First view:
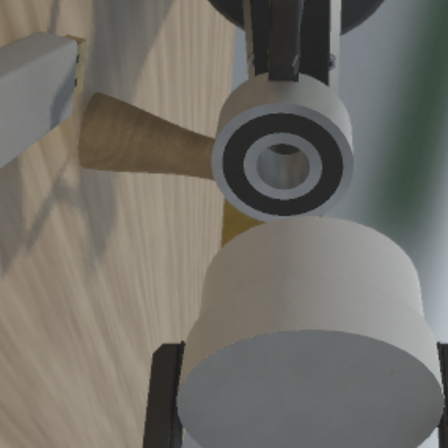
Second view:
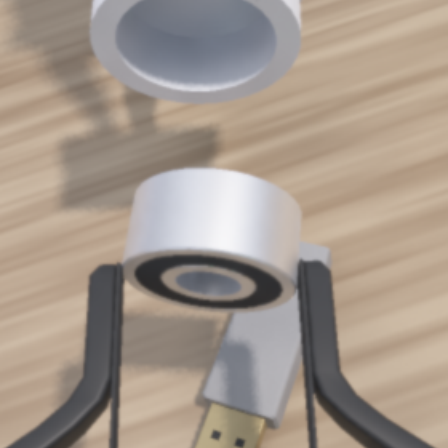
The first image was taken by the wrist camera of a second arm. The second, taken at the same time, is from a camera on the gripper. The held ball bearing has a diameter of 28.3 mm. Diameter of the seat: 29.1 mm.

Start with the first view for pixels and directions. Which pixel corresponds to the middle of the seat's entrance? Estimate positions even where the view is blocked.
(312, 296)
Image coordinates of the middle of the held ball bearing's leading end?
(283, 167)
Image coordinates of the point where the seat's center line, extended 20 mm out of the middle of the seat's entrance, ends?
(312, 218)
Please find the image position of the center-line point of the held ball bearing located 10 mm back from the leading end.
(284, 141)
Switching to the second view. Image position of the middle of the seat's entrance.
(196, 44)
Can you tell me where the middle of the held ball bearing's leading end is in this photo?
(217, 210)
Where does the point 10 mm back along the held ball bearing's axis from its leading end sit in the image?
(210, 264)
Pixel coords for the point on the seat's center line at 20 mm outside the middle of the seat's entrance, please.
(193, 138)
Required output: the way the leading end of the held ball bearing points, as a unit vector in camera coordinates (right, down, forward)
[0.11, -0.88, 0.46]
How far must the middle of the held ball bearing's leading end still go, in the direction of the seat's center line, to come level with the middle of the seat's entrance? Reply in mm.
30.4 mm
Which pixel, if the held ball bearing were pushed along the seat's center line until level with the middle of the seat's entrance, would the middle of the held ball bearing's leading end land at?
(219, 64)
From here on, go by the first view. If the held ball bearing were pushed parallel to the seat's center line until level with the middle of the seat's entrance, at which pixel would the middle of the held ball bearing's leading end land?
(277, 279)
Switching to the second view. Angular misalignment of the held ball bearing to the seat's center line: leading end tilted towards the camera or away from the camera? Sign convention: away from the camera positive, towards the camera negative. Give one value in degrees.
0
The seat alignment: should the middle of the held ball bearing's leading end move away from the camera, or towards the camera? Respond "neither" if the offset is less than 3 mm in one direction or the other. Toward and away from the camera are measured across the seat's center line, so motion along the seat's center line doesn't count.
Towards
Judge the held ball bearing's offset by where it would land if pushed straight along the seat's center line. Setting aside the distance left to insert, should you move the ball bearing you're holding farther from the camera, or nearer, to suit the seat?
Nearer
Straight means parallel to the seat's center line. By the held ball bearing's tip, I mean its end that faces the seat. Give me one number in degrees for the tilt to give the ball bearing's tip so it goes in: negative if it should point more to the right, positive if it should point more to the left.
+6°
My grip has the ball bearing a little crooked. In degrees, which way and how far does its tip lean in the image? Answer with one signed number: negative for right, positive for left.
-6°
